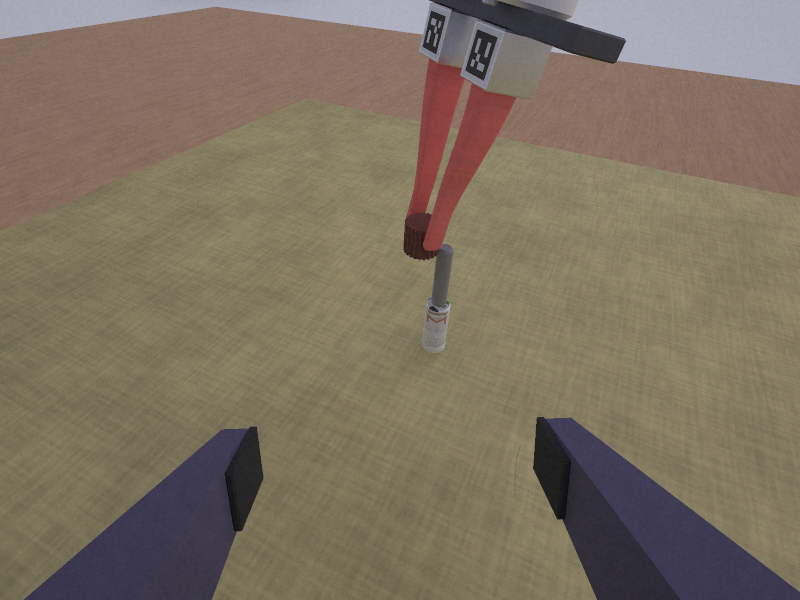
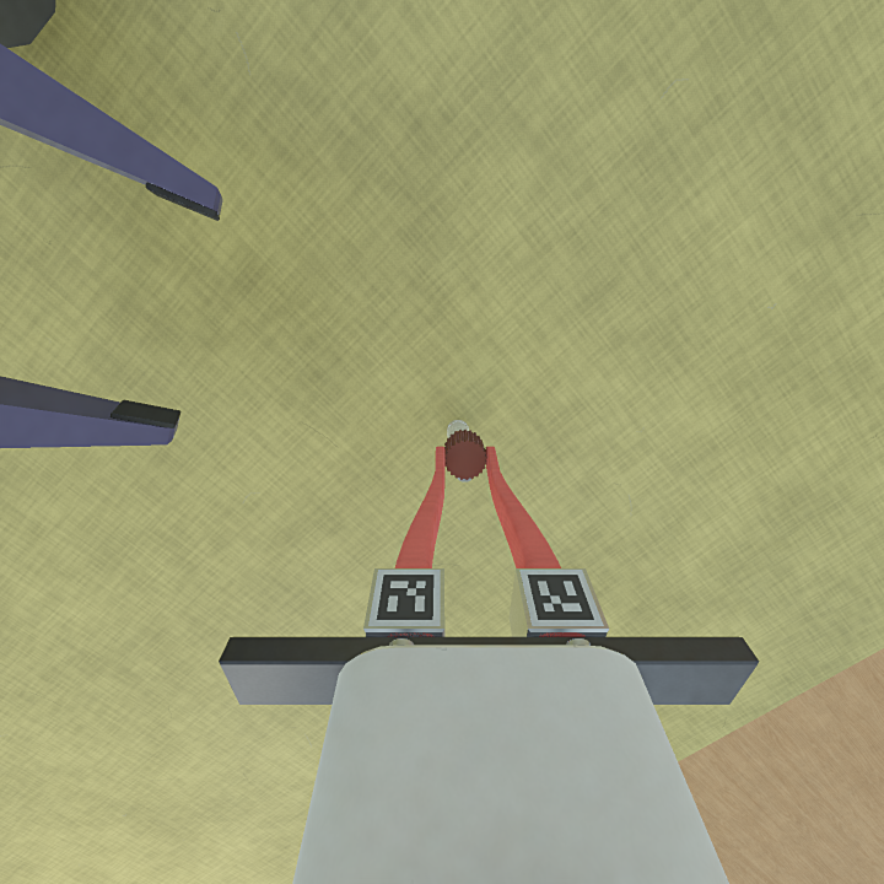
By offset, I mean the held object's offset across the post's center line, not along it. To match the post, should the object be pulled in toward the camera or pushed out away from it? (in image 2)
Pushed out
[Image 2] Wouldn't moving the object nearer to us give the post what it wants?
No
